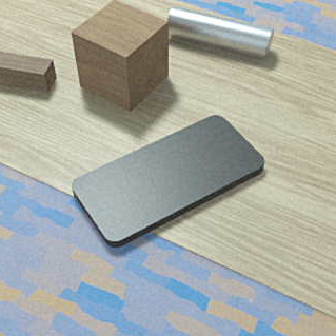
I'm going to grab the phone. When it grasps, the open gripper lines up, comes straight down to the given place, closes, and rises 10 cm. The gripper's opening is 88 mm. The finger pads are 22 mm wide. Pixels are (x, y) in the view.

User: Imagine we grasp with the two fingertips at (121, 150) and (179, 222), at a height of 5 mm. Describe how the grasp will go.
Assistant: It's held firmly, and lifts cleanly.
